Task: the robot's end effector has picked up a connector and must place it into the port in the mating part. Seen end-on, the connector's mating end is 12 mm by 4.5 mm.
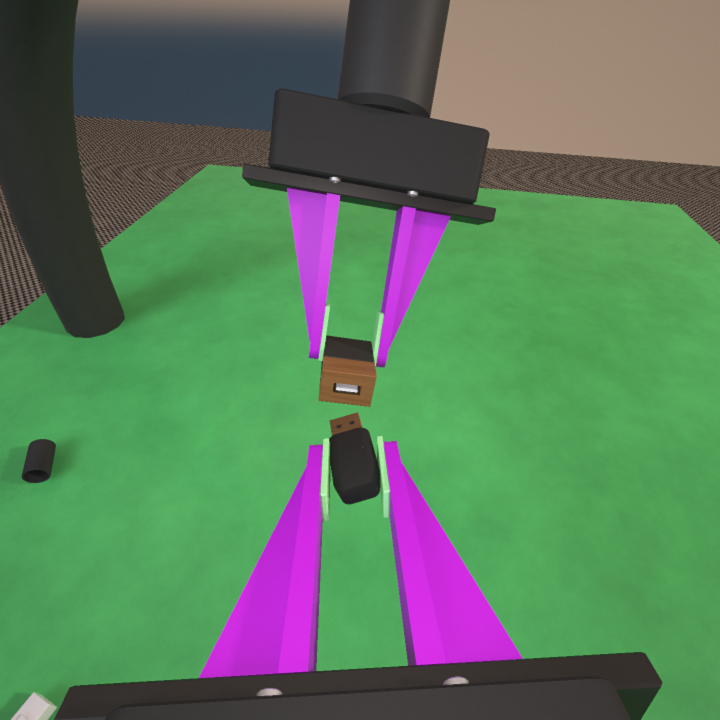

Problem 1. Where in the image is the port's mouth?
(347, 389)
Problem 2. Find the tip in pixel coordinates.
(345, 420)
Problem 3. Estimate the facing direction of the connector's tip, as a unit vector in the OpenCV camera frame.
[-0.16, -0.48, 0.86]
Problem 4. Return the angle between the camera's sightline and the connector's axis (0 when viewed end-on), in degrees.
38
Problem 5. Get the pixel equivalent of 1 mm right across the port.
2.3
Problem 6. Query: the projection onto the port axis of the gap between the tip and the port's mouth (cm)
2.0
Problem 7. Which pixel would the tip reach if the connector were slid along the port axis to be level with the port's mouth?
(344, 393)
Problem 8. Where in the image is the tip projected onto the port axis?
(347, 415)
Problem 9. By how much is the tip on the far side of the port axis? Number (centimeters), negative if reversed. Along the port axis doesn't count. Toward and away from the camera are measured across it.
0.2
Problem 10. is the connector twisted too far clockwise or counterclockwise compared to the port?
counterclockwise
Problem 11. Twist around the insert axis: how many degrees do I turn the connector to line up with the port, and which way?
23°, clockwise
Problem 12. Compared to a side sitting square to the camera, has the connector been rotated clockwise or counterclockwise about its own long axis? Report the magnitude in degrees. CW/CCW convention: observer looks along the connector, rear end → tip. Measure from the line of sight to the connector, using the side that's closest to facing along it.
5° counterclockwise
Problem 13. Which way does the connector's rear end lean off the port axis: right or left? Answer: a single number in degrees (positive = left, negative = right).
-7
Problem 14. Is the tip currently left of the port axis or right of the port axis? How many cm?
0.1 cm left
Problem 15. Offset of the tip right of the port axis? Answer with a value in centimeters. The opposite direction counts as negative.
-0.1
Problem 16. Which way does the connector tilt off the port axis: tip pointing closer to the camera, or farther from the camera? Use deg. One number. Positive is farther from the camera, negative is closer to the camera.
-1
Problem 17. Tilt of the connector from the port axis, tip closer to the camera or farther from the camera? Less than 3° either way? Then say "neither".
neither
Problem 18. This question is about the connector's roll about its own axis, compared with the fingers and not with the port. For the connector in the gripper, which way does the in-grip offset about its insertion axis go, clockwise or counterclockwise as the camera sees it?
counterclockwise
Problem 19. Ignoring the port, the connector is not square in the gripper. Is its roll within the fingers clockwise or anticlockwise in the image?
Anticlockwise
